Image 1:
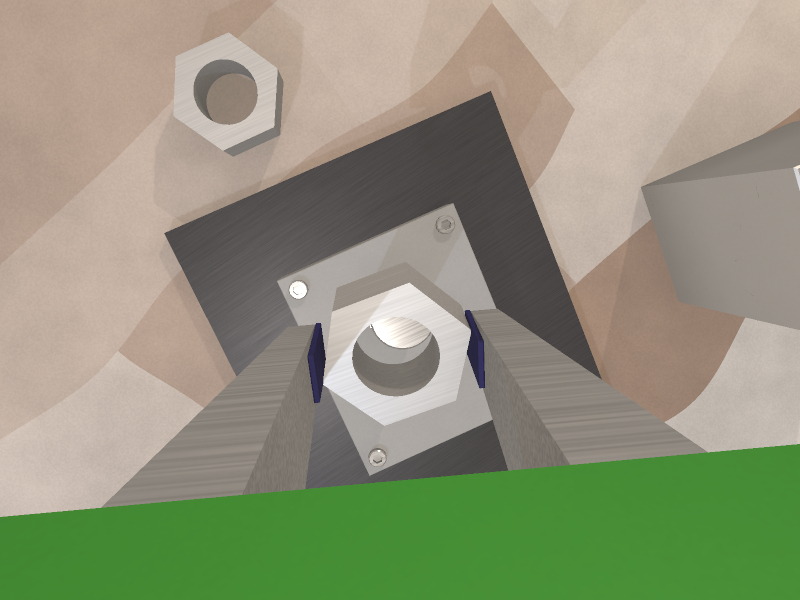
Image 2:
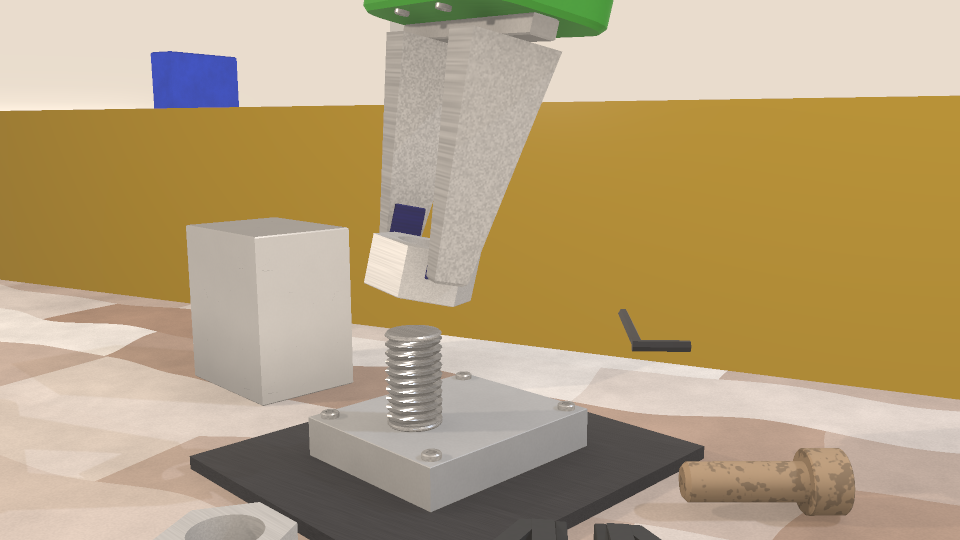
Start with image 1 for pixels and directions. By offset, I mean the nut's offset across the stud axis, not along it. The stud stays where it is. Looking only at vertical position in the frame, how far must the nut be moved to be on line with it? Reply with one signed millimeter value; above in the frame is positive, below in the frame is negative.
+0.7 mm

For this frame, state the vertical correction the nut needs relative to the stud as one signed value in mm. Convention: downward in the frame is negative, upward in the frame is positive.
+0.7 mm

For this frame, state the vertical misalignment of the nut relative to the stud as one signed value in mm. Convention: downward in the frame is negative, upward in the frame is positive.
-0.7 mm

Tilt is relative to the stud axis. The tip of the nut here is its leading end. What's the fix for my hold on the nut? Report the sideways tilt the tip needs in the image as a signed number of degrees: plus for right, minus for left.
-3°

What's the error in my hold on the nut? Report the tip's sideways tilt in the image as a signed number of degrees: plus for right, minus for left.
3°

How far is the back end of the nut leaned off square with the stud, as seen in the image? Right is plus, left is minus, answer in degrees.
-3°

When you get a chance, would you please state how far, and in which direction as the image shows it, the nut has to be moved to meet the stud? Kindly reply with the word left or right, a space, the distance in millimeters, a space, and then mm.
right 3.9 mm

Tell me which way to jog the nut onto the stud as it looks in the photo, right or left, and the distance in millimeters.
Right, 3.9 millimeters

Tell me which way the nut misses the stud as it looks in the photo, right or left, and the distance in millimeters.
Left, 3.9 millimeters

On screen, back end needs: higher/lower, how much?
Higher, 12°

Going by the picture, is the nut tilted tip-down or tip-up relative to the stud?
tip-up
